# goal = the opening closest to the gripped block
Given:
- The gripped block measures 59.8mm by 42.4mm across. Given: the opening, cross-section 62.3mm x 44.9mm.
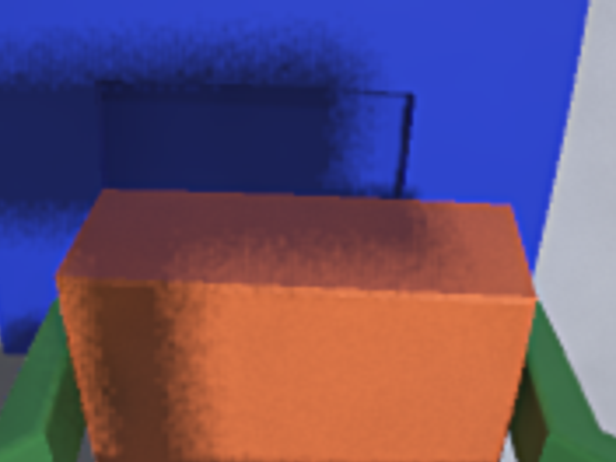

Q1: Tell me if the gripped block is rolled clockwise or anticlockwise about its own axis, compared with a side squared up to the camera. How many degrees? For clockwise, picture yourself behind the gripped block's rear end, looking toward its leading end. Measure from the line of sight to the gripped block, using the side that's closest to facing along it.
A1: anticlockwise, 5 degrees
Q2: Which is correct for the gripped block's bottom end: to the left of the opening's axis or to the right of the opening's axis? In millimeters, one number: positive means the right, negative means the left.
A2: 11.4
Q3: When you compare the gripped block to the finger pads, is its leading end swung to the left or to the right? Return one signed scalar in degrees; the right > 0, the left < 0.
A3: 4
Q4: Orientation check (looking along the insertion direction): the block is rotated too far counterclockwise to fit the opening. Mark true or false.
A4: True
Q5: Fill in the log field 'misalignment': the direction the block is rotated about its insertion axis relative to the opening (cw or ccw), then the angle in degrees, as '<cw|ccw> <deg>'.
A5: ccw 2
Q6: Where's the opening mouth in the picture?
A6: (251, 188)
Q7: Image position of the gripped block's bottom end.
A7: (303, 311)
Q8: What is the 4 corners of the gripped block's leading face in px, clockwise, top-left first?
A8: (108, 191), (505, 206), (470, 413), (138, 395)
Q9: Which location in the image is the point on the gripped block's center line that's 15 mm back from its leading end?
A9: (296, 373)
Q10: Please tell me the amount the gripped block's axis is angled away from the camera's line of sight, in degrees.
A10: 37 degrees
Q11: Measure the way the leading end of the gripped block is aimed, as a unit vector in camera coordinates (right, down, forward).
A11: [0.08, -0.56, 0.82]
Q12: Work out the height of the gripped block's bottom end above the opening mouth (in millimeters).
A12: 43.0 mm
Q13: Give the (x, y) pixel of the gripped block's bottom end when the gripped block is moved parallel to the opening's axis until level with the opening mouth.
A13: (307, 183)
